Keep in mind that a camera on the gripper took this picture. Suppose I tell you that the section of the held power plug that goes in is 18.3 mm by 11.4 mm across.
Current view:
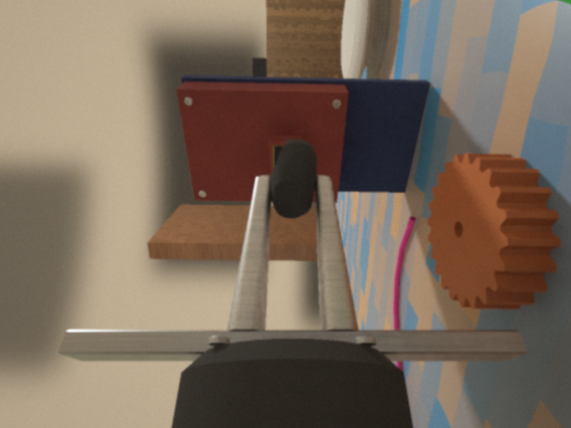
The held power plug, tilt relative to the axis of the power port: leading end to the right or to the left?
Right
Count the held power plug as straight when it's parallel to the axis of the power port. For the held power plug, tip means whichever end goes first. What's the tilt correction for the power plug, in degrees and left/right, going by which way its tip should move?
8° left
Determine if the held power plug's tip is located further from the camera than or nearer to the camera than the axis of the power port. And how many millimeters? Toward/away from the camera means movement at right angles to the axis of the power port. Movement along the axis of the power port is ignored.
Nearer, 14 mm
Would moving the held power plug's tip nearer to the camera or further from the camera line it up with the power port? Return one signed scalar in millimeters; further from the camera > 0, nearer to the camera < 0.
14
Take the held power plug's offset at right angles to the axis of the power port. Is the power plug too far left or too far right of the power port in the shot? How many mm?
Right, 7 mm
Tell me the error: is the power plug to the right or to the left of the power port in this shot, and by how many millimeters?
To the right, 7 millimeters
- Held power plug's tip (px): (300,159)
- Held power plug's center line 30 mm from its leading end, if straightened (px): (301,195)
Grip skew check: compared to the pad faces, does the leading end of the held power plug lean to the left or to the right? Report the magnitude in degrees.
Right, 8°
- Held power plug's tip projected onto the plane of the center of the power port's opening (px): (299,137)
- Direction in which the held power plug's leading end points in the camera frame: [0.13, -0.53, 0.84]
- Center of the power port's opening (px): (285,163)
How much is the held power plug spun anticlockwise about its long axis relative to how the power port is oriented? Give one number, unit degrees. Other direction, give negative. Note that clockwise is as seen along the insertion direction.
1
